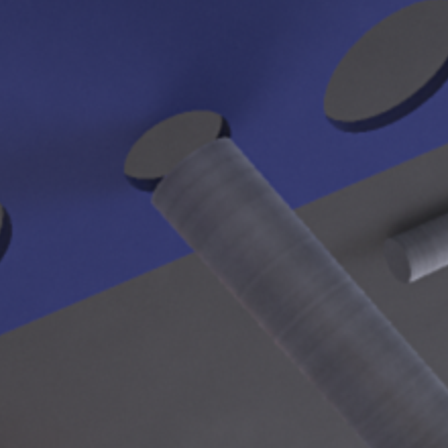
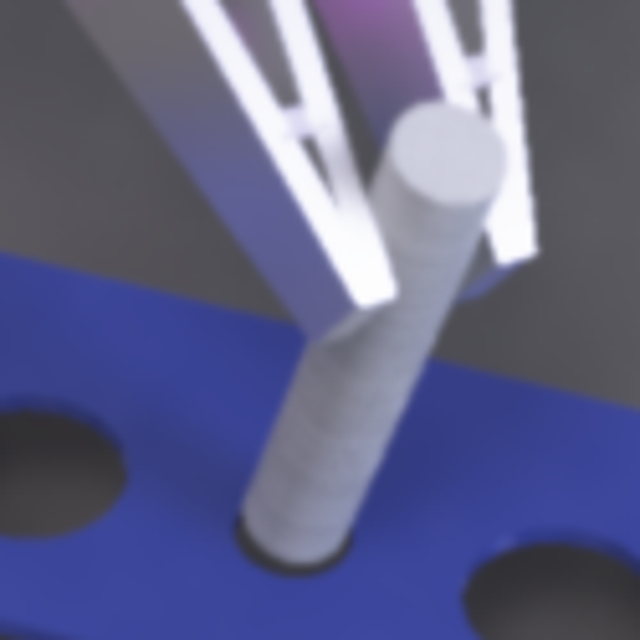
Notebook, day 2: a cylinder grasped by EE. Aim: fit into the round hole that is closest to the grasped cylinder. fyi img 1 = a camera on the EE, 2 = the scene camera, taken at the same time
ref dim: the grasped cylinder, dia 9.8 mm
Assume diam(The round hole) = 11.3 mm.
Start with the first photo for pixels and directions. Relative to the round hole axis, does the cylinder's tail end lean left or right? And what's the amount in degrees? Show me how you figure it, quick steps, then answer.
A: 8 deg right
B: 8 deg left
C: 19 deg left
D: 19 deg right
Tip at x=192, y=172
30 mm back along its center line: x=396, y=405
If it were straight, that would be at x=360, y=422
The difference has a component of 41.9 px right
At about 10.46 px/mm, that's 41.9 / 10.46 = 4.0 mm
Its tail end leans asin(4.0 / 30) = 8° that way, so its tip points left
Answer: A

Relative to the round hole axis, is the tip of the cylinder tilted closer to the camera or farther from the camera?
closer
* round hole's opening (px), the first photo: x=179, y=153
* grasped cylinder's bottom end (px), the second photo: x=295, y=515
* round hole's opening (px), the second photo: x=293, y=533
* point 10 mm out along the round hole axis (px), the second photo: x=301, y=457
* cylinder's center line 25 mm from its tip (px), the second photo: x=355, y=374
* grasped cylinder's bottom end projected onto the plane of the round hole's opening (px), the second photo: x=293, y=534
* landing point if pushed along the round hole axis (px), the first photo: x=179, y=153

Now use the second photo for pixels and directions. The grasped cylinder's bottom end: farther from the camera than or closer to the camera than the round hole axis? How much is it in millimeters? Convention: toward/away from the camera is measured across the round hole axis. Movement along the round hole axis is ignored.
0.1 mm closer
